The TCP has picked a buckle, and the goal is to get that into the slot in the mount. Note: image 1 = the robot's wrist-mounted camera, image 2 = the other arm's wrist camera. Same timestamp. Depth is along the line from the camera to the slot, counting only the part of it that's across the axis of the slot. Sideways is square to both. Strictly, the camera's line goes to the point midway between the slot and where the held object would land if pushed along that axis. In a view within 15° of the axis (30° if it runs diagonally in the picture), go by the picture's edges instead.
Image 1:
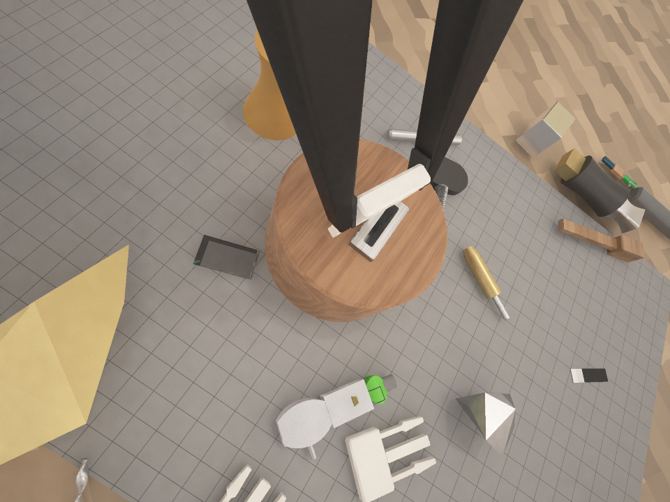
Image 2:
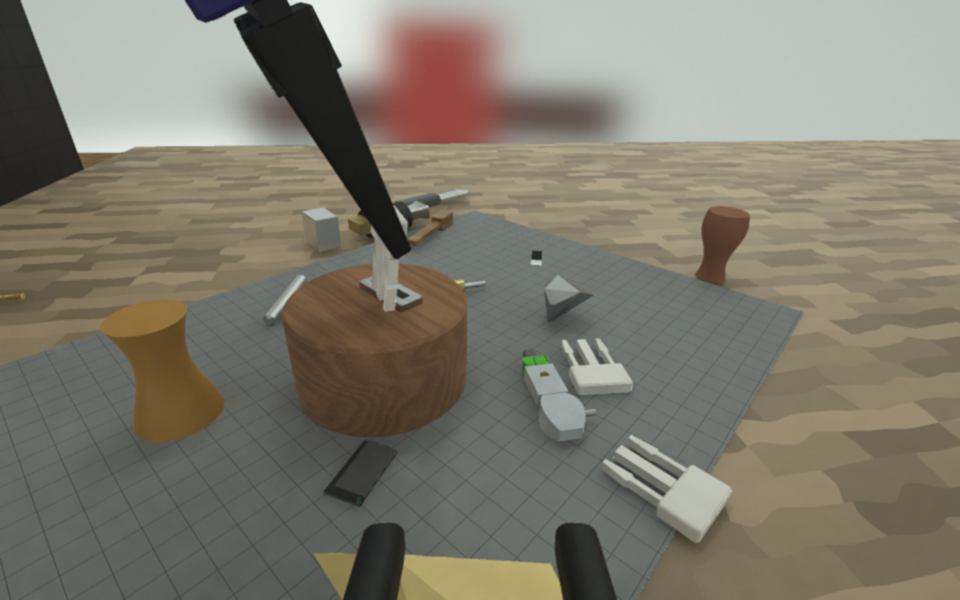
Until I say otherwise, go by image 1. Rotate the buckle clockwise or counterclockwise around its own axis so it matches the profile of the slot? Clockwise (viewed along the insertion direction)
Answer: Counterclockwise
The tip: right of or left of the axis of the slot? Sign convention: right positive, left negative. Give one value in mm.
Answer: -11.4
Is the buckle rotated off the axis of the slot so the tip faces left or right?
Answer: Left
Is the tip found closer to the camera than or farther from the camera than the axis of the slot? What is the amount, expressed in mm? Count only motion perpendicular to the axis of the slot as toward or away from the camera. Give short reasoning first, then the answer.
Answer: Image 1: tip at (351, 221), slot at (381, 224)
Image 2: tip at (382, 297), slot at (389, 288)
Let g be the gap along the axis, d the offset away from image 1's camera, and s the offset to the right in image 1
s ≈ -11.4 mm
In image 1 it looks -9.4 mm out along the axis: 0.55 g + 0.84 d + 0.05 s = -9.4
In image 2 it looks -4.4 mm out along the axis: 0.89 g + 0.4 d + 0.22 s = -4.4
Solving: g = 3.7 mm, d = -12.9 mm
So: Closer, 12.9 mm
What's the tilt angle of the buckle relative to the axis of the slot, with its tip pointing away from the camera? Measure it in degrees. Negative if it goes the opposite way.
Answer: 6
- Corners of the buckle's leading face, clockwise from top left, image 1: (327, 228), (369, 205), (374, 214), (332, 238)
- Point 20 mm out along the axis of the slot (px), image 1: (400, 207)
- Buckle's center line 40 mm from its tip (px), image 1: (388, 193)
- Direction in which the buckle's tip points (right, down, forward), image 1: [-0.30, 0.16, 0.94]
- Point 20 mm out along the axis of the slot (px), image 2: (387, 252)
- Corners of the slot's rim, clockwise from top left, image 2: (370, 281), (378, 278), (410, 295), (402, 299)
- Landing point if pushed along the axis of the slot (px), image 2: (383, 304)
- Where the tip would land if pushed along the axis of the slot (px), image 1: (349, 224)
